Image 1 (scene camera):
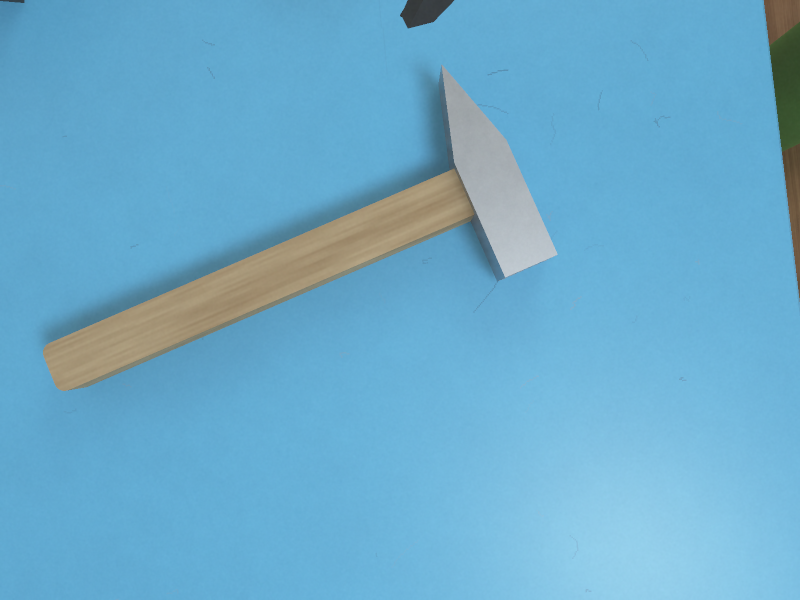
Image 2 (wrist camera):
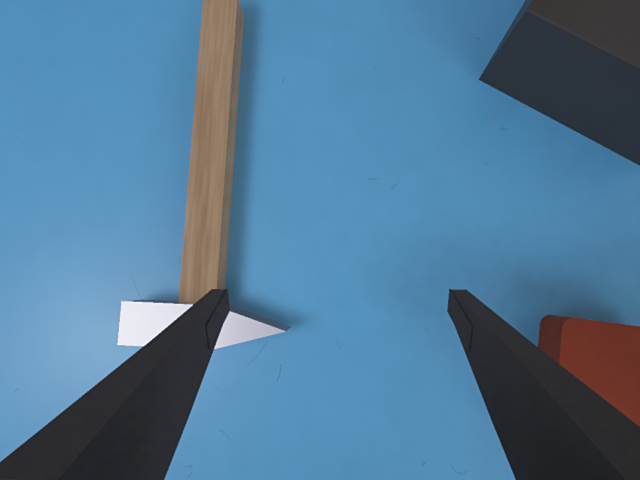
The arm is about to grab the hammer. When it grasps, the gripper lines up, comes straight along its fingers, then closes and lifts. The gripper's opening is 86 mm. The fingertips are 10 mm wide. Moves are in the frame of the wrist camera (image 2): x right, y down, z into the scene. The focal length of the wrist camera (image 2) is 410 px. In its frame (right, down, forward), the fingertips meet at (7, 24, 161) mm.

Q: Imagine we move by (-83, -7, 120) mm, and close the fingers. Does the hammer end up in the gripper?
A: Yes

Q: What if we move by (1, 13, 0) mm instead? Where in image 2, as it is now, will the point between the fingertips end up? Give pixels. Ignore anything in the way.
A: (340, 332)

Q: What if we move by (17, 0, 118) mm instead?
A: (354, 274)
